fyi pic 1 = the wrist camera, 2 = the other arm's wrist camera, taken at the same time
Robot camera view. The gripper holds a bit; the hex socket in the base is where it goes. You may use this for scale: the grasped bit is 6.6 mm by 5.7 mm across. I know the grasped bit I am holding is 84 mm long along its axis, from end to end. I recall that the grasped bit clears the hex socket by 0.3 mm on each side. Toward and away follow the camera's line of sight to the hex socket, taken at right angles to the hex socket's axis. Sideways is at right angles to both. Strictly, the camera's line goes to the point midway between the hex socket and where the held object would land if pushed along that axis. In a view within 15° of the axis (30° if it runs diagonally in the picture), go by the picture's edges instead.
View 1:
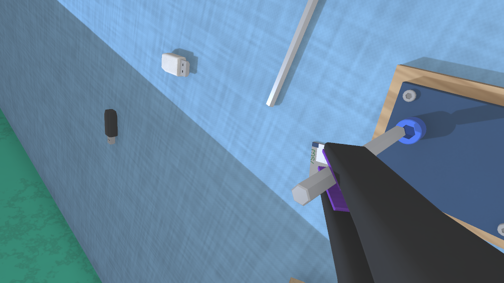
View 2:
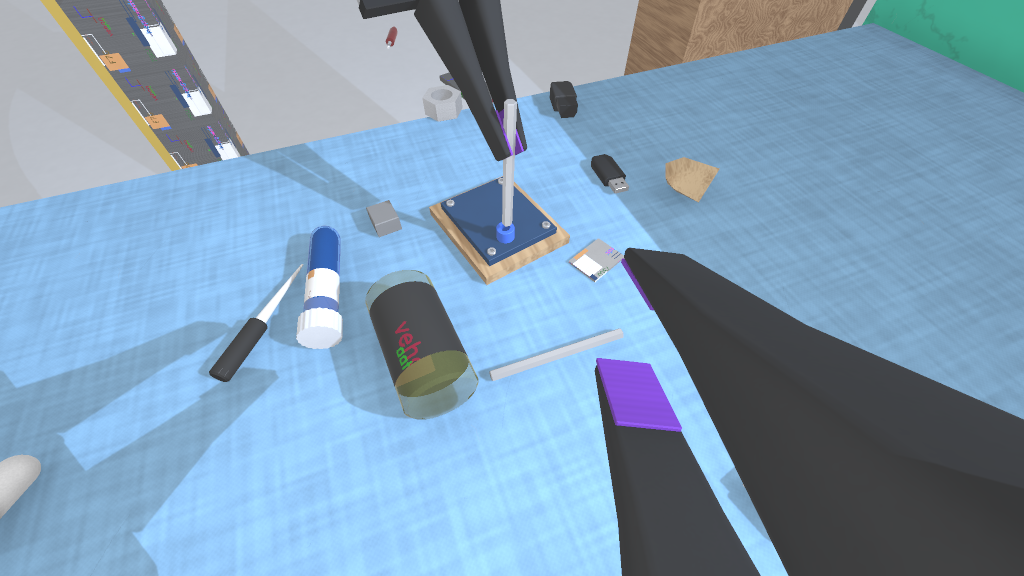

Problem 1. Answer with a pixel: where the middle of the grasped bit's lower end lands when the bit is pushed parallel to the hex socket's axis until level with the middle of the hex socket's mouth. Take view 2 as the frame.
(507, 229)
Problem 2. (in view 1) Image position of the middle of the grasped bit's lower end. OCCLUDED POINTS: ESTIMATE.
(398, 132)
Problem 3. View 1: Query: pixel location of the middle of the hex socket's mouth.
(407, 132)
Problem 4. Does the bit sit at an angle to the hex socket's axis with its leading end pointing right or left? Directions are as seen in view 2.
left
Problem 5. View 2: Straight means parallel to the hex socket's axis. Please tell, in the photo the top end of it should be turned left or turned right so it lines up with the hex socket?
left
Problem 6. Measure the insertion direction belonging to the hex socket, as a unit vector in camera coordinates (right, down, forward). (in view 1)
[0.66, -0.20, 0.72]
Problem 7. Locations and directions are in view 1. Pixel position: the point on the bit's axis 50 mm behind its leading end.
(352, 161)
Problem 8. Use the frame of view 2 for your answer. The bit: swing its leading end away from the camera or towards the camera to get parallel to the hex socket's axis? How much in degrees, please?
away, 1°
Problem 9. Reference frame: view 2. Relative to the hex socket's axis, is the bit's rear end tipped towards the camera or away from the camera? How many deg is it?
away, 1°
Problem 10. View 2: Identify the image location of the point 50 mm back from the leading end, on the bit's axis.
(508, 158)
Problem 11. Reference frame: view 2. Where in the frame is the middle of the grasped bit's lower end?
(507, 223)
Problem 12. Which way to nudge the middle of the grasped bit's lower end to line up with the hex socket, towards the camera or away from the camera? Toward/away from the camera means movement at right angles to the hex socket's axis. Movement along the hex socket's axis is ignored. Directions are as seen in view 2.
away
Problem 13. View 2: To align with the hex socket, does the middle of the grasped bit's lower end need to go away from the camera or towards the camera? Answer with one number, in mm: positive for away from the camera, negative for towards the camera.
2
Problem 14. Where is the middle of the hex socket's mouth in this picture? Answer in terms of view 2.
(505, 227)
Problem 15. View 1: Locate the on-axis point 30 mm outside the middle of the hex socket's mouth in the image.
(386, 144)
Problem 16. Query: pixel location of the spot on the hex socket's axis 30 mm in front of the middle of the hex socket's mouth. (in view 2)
(504, 192)
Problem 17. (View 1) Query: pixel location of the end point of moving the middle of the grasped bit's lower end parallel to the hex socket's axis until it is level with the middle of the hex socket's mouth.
(402, 130)
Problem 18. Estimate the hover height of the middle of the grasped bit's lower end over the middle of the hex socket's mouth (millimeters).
6 mm
